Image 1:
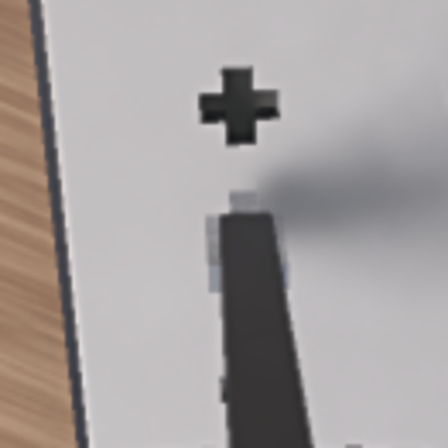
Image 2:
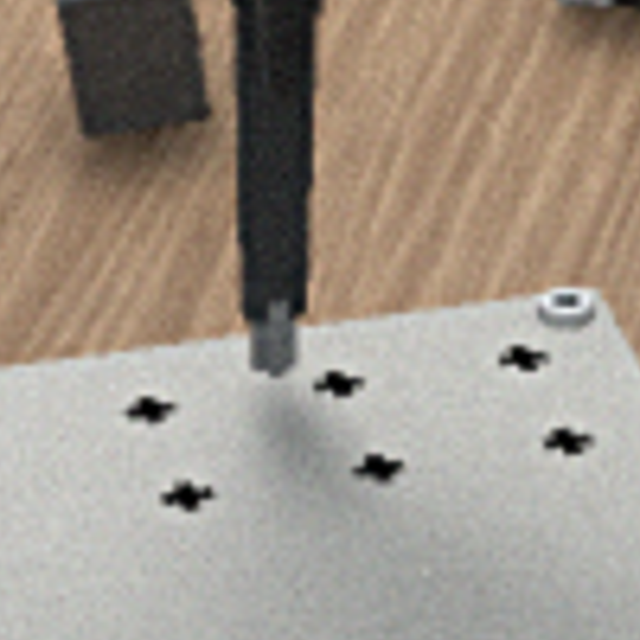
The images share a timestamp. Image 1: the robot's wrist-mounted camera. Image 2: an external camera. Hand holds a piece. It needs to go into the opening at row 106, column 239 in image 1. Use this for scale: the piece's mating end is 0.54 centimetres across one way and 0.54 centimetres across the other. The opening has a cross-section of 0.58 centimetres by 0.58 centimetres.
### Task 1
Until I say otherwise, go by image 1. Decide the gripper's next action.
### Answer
Tilt the piece's back end 2° left, pivoting on its tip. Roll it 3° counterclockwise, as seen from its back end. Shift the piece 7.7 mm towards the camera. Then guide it straight in.
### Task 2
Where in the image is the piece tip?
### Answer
[242, 226]
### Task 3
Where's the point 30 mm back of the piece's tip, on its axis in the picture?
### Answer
[260, 397]
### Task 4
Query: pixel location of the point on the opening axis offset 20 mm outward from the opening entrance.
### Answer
[238, 199]
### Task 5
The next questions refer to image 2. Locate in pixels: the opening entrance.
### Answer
[339, 384]
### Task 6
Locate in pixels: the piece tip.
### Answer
[273, 364]
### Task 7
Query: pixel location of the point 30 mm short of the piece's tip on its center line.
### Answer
[274, 141]
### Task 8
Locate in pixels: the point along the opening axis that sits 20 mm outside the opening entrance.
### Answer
[339, 235]
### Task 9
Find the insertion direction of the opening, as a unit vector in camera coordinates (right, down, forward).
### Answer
[-0.04, 0.84, 0.54]
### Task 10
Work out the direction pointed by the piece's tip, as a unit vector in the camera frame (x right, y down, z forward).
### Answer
[-0.06, 0.82, 0.57]
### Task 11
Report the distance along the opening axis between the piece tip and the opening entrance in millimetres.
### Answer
3.8 mm
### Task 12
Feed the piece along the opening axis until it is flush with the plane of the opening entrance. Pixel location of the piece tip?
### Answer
[273, 392]
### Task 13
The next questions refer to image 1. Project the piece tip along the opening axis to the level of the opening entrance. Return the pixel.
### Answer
[242, 208]
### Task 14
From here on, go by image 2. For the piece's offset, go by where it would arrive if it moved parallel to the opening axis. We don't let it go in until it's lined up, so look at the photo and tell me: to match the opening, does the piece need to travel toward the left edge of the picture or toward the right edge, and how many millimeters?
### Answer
Toward the right edge, 7.5 mm
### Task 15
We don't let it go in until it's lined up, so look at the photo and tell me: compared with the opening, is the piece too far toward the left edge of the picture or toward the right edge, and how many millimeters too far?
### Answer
Toward the left edge, 7.5 mm
